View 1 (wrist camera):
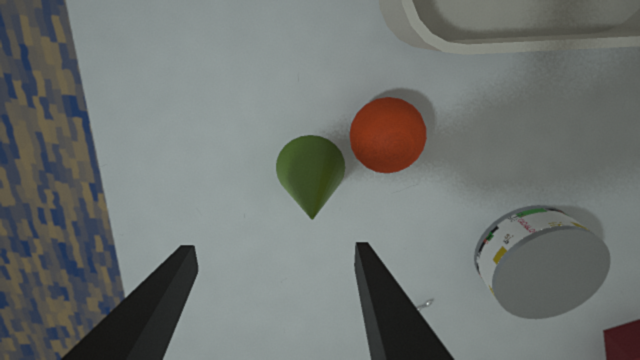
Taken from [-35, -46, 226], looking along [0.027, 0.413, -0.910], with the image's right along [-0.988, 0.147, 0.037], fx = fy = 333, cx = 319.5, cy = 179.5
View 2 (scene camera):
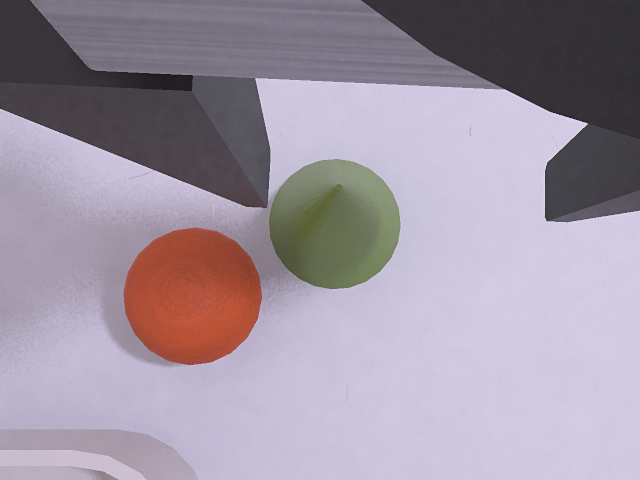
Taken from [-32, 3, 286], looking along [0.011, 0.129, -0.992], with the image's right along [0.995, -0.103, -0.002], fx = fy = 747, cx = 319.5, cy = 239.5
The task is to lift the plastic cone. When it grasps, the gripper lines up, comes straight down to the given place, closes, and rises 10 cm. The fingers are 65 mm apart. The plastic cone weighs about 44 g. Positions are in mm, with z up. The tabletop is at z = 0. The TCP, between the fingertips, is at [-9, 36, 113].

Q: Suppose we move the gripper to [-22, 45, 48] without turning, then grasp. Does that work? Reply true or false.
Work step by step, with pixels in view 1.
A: Open fingertips: [255, 198] and [363, 196]
Their height above the table: 48 mm
Way in: clear.
The fingers overlap it by 22 mm from their tips.
Width at the pads: 17 mm
Once gripped, the pads press on it about 20° from head-on.
Weight: about 44 g
Center of mass: [311, 178], 1 mm horizontally from the middle of where it's gripped
The pads can hold that.
Answer: true

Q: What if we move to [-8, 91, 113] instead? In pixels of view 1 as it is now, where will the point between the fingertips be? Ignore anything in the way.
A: [296, 347]

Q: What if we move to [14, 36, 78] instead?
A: [237, 219]

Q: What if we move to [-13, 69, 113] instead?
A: [300, 311]
